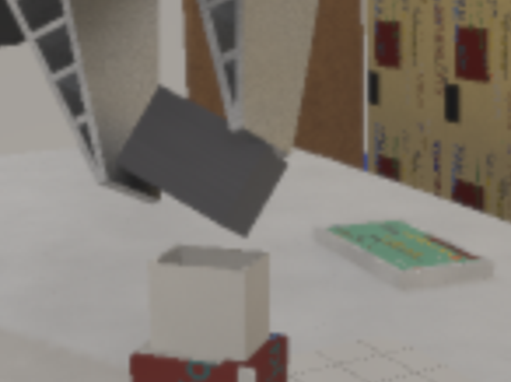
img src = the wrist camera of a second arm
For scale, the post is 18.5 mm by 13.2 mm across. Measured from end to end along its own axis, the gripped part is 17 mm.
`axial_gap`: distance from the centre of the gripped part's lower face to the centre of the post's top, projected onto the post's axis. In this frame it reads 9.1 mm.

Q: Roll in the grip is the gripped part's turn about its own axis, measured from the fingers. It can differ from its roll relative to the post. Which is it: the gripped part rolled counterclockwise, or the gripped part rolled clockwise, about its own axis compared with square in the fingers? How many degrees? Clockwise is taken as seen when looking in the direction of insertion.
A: Counterclockwise, 21 degrees
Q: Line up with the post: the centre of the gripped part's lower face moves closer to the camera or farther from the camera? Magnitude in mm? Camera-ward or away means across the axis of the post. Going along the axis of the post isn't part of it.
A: Hard to tell from this view: somewhere between 9.0 mm closer and 2.0 mm farther. A closer look or another angle would help.
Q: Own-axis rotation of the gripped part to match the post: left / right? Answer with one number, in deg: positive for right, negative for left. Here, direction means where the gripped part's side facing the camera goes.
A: 0
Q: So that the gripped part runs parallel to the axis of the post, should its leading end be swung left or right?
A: Right
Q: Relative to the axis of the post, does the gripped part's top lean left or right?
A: Right
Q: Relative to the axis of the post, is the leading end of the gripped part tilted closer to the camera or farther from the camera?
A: Closer
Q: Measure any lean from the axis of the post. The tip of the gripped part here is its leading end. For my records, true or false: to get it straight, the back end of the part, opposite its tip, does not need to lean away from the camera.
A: True
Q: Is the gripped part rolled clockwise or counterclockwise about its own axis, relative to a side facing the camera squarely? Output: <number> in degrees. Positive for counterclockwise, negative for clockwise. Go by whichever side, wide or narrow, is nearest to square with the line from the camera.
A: -20
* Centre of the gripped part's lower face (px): (181, 202)
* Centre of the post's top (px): (209, 257)
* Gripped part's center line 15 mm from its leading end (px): (222, 131)
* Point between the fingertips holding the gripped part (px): (193, 169)
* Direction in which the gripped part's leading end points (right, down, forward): [-0.49, 0.85, 0.18]
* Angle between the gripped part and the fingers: 42 degrees
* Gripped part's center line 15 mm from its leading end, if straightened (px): (178, 121)
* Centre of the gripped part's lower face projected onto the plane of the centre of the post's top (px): (183, 249)
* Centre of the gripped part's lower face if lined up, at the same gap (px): (207, 208)
